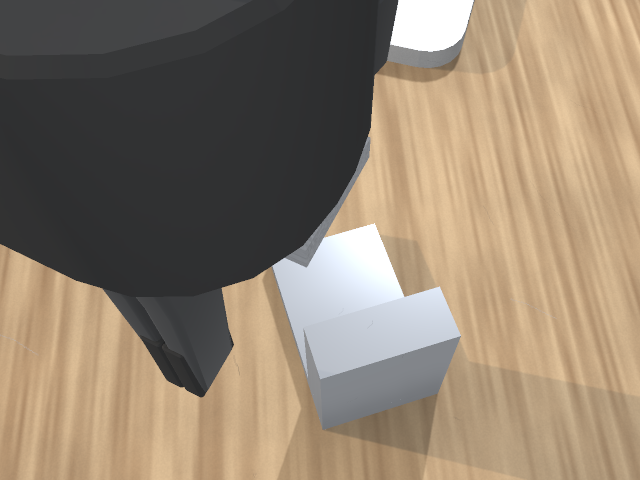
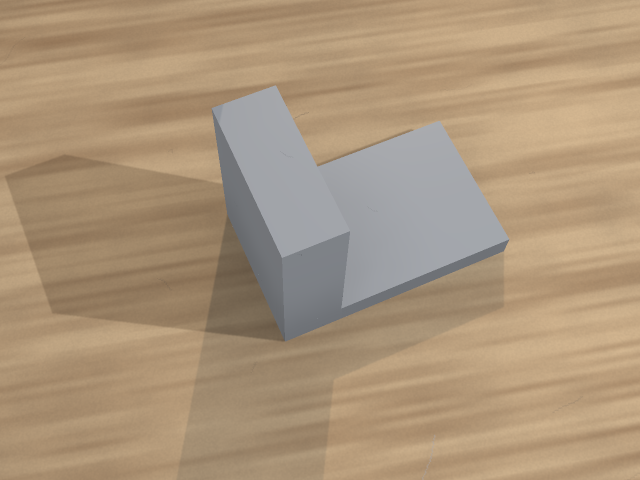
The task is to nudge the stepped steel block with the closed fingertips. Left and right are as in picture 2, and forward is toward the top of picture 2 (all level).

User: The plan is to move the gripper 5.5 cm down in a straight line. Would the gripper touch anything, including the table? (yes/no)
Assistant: no
